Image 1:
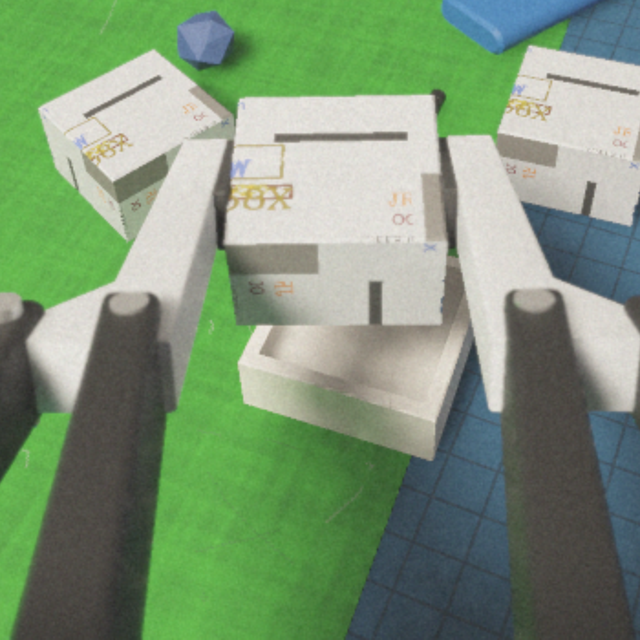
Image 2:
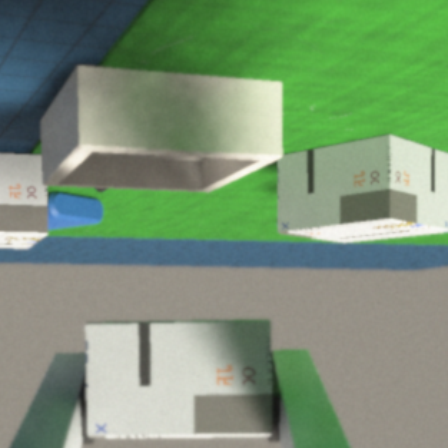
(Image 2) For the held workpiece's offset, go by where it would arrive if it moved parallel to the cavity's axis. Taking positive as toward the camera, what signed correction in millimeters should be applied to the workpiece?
-11 mm

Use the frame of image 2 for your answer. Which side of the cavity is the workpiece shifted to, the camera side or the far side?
The camera side, 11 mm.

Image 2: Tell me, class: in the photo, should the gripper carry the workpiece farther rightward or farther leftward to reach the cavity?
It should carry it farther leftward.

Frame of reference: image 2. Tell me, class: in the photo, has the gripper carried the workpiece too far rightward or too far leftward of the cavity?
It has carried it too far rightward.

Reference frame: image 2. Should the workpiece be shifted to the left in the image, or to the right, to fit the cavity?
It should be shifted to the left.
